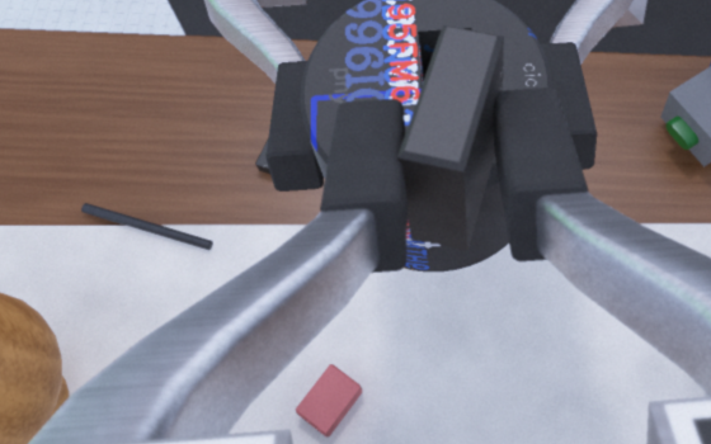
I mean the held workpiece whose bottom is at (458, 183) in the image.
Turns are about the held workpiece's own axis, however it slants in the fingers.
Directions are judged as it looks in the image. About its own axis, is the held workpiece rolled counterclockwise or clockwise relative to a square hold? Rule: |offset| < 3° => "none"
clockwise

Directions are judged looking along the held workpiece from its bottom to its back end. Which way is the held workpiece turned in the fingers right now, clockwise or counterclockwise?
counterclockwise

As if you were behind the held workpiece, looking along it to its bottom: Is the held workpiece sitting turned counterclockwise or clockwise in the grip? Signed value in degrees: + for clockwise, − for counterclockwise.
18

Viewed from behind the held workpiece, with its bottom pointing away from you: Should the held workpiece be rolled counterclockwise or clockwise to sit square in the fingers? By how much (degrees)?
18° counterclockwise
